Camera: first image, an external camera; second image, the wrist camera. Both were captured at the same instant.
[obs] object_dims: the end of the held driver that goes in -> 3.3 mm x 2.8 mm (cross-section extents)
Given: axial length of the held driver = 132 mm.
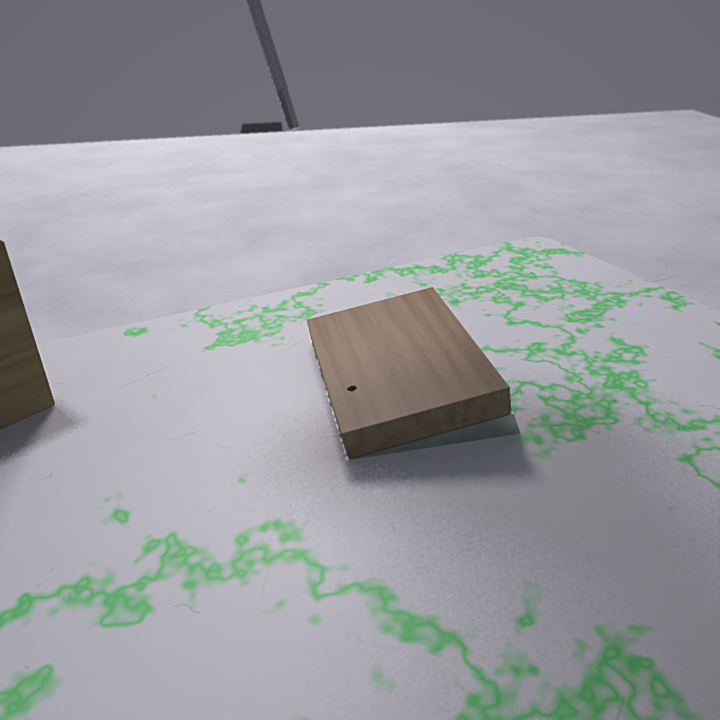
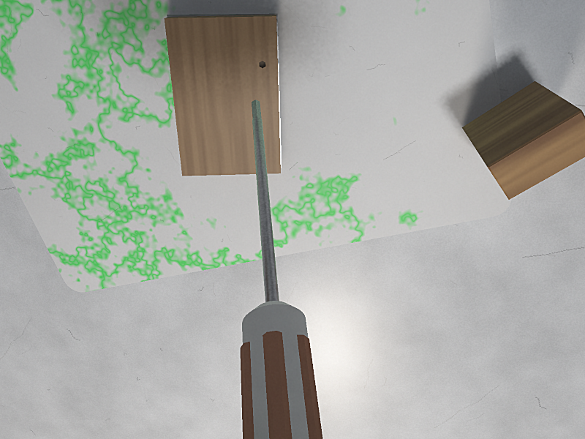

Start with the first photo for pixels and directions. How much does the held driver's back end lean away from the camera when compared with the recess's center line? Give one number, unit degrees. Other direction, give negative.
21
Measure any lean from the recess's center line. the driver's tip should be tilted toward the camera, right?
no
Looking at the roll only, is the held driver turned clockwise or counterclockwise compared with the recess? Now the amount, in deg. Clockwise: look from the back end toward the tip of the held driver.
Can't tell exactly from this view: probably between 20° clockwise and 14° counterclockwise. A closer look or another angle would help.
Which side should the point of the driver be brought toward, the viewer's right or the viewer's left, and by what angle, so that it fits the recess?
The viewer's left, 5°
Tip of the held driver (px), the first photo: (294, 129)
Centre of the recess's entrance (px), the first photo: (352, 388)
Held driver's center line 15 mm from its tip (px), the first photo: (275, 70)
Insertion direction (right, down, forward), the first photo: [0.18, 0.84, 0.52]
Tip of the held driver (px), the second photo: (255, 103)
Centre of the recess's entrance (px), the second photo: (262, 64)
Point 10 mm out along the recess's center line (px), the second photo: (261, 67)
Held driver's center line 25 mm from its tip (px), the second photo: (259, 149)
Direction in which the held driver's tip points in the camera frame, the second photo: [-0.10, -0.72, 0.69]
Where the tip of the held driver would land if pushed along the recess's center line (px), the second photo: (261, 65)
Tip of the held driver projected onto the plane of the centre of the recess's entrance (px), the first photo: (352, 387)
